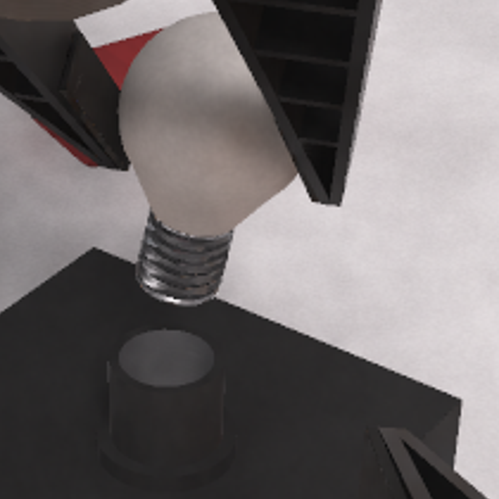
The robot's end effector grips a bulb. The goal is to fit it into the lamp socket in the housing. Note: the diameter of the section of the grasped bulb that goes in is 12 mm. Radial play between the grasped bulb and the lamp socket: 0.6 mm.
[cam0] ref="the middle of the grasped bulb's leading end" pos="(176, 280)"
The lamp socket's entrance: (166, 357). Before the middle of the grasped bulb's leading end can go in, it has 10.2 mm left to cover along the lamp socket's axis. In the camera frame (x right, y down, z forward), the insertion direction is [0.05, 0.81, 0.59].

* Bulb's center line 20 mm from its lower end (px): (206, 159)
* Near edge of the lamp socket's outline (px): (166, 386)
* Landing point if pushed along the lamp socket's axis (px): (176, 341)
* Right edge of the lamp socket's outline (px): (214, 357)
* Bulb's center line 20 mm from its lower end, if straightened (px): (177, 153)
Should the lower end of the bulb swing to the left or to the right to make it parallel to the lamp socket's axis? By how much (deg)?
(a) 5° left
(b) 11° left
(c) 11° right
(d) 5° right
c
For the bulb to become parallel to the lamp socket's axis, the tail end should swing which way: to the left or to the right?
Left
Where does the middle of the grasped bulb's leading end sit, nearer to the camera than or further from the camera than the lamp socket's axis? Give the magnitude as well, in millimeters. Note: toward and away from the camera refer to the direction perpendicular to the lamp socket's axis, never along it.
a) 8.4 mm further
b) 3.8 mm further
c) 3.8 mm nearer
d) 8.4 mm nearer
b
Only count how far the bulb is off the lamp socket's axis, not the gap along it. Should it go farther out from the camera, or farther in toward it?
Farther in toward the camera, 3.8 mm.
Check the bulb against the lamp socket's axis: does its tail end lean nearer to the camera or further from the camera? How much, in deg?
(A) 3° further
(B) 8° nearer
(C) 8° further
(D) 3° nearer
D
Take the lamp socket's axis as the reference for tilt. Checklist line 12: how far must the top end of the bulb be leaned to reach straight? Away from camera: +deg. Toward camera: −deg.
3°
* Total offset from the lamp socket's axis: 4.1 mm
